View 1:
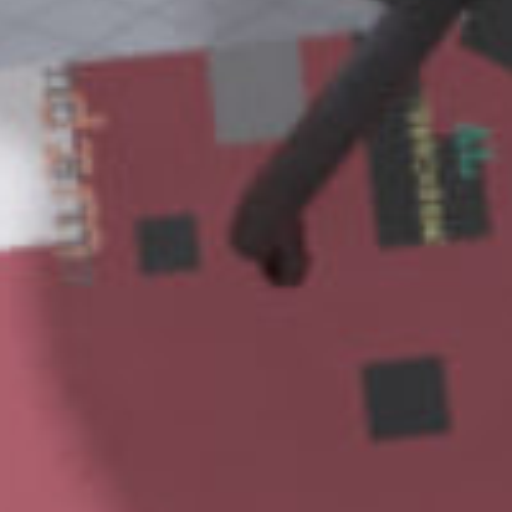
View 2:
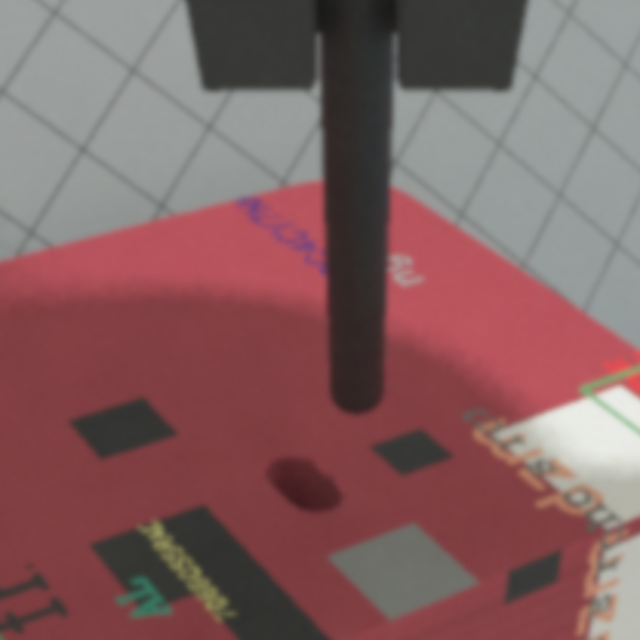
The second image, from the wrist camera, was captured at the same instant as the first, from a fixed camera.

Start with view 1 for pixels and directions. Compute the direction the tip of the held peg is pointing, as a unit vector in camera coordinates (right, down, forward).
[-0.32, 0.59, 0.74]
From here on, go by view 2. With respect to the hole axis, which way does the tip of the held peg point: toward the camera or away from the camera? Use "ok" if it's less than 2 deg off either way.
Away
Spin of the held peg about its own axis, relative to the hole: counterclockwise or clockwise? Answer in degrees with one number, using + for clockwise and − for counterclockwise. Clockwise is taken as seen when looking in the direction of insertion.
33
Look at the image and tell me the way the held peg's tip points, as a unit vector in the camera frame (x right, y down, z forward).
[0.00, 0.43, 0.90]
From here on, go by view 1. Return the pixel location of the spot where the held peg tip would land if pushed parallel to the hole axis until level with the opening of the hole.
(239, 227)
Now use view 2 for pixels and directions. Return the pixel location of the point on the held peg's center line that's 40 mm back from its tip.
(356, 105)
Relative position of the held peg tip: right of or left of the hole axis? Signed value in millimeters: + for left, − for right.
-4.7
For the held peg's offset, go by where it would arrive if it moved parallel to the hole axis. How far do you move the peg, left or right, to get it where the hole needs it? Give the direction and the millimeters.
4.7 mm left
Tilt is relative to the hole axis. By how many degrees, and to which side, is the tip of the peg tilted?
2° to the right
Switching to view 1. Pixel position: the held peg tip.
(255, 223)
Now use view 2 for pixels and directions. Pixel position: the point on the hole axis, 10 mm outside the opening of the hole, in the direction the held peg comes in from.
(305, 395)
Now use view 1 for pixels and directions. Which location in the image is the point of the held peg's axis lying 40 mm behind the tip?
(409, 29)
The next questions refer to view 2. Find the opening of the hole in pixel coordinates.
(303, 482)
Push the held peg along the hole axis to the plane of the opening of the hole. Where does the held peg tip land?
(352, 479)
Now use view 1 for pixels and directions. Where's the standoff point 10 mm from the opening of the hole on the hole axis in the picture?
(295, 240)
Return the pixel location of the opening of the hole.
(282, 242)
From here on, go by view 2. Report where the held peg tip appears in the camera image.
(356, 371)
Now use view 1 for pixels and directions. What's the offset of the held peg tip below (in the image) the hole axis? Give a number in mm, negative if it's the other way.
-1.6
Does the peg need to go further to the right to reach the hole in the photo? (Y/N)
Y
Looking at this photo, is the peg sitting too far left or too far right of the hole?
It's sitting too far left.
